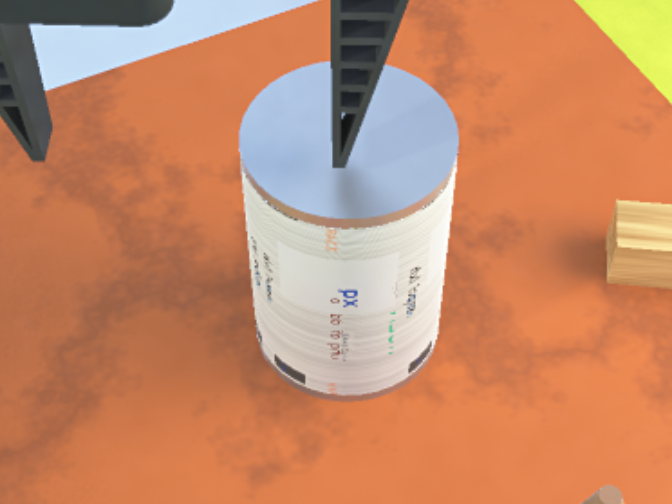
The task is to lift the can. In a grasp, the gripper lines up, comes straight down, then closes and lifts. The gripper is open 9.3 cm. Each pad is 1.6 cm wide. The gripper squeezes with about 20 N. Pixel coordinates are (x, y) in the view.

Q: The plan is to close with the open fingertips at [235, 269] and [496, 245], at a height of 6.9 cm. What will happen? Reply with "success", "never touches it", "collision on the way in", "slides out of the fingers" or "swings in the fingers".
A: success
